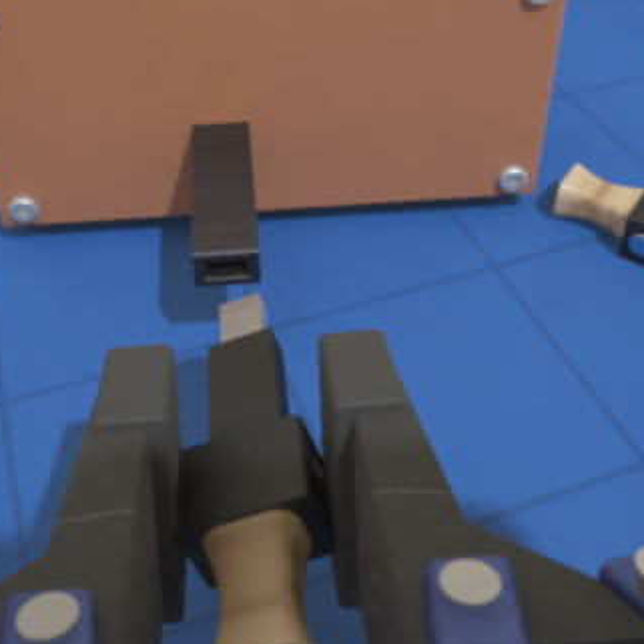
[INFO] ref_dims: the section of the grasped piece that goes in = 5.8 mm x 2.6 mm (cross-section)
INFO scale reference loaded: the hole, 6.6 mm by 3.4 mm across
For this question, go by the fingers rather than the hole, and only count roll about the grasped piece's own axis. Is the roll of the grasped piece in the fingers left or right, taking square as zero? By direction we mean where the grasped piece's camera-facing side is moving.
Left
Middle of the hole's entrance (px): (227, 270)
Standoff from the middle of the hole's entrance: 15.0 mm

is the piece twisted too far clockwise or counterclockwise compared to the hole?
counterclockwise

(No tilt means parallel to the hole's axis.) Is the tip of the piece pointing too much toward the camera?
No
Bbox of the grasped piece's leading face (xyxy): [219, 292, 264, 318]
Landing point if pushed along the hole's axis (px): (238, 234)

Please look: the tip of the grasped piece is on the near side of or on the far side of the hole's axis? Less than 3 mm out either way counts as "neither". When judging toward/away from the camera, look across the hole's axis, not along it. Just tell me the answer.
Near side

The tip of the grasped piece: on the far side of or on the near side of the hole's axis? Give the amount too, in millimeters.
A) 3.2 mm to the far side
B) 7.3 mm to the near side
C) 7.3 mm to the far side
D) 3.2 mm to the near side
B
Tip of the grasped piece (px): (242, 305)

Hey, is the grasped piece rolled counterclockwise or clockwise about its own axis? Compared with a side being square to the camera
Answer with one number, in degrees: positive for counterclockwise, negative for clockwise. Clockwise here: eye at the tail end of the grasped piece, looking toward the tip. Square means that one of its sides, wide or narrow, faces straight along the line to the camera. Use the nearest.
18.2
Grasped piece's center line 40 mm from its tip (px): (259, 560)
